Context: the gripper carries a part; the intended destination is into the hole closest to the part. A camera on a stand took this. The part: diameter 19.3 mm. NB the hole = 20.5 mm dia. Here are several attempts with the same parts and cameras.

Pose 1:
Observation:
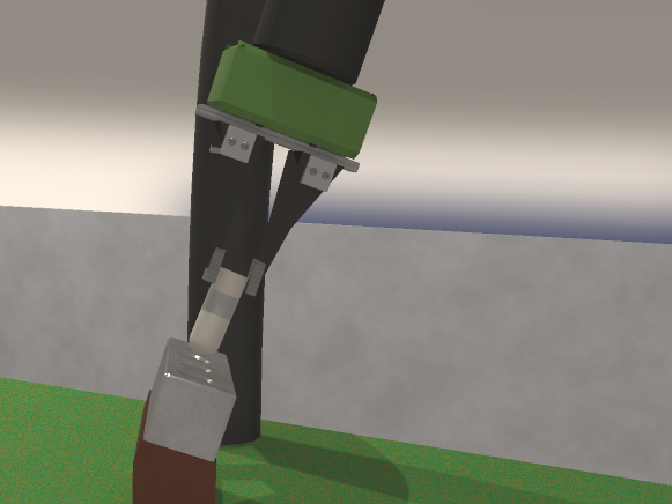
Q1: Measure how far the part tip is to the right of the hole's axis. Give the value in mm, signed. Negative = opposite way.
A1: -2
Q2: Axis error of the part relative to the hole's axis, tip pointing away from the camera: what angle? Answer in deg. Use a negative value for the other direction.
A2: -4

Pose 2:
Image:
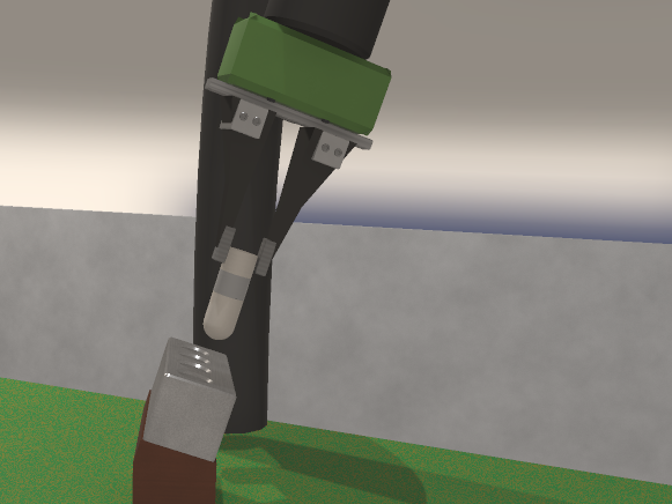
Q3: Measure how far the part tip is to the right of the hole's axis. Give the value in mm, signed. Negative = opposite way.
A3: 4
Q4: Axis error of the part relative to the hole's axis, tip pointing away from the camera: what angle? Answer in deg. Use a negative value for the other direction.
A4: 0

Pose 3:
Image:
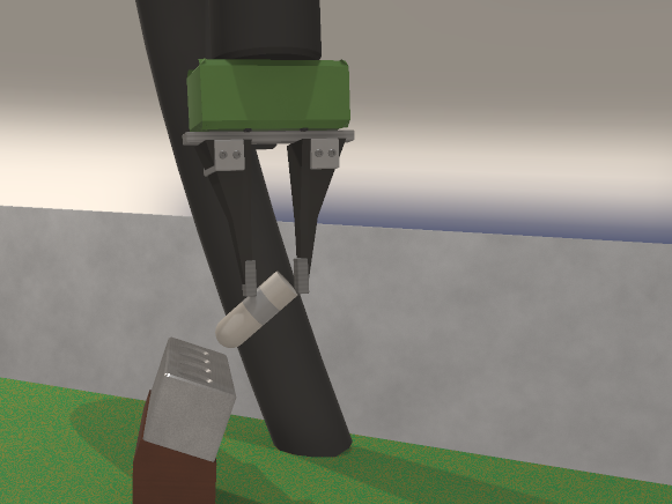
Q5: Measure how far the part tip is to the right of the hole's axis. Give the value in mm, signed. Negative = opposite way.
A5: 8
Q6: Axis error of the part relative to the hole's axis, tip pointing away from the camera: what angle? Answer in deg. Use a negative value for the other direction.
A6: 5

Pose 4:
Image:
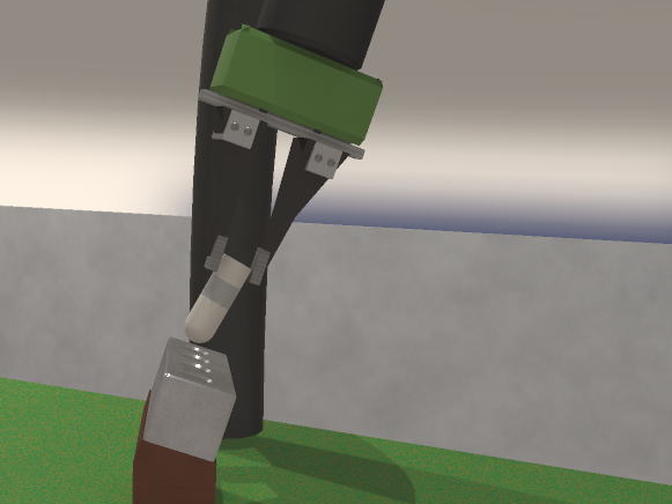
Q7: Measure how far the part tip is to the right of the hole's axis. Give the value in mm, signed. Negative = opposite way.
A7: -8
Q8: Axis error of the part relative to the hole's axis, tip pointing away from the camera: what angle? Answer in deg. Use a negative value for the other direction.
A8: -3

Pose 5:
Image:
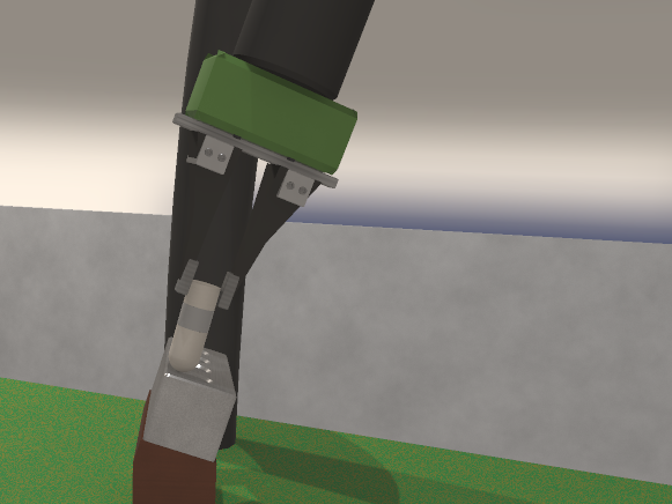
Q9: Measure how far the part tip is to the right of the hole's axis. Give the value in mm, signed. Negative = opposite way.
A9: -9
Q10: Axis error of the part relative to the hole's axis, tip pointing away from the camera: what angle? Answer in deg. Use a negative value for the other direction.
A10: 0

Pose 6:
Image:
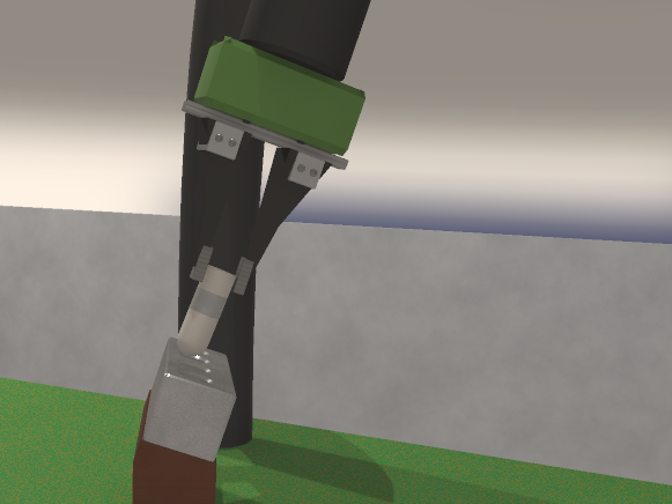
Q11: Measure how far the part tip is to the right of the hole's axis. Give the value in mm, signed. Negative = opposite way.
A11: -8
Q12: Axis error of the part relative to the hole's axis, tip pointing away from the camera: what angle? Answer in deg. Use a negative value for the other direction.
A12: -1

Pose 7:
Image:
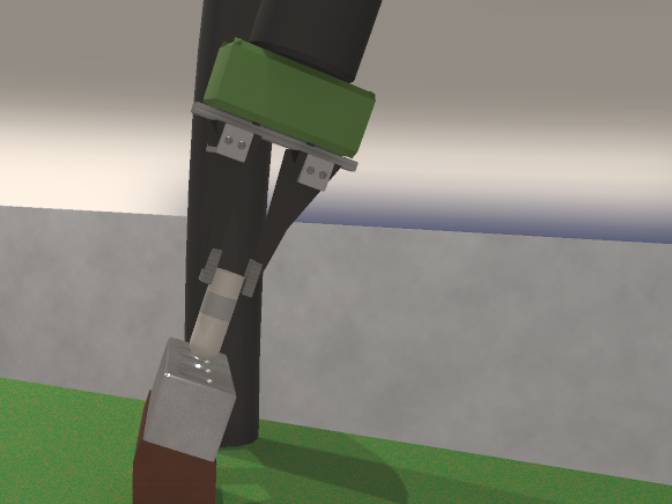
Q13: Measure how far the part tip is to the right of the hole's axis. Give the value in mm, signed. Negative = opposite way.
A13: 0
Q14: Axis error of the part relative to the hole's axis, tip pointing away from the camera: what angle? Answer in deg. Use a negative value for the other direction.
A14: 0

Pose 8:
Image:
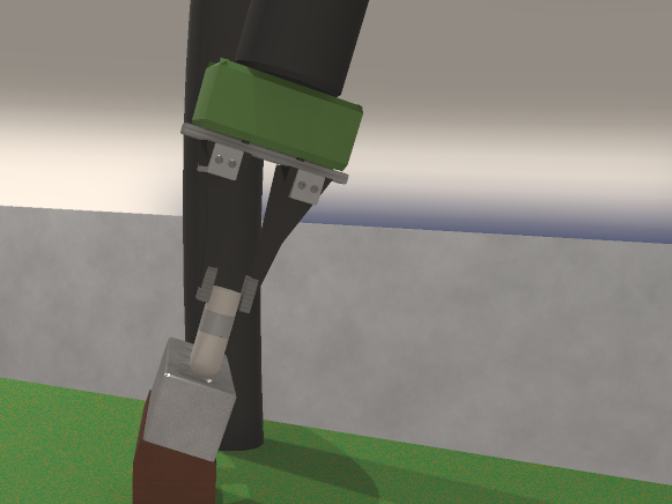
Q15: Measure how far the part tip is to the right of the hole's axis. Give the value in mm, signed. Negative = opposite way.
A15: 4
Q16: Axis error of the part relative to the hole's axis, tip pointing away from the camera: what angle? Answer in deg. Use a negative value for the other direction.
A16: 0
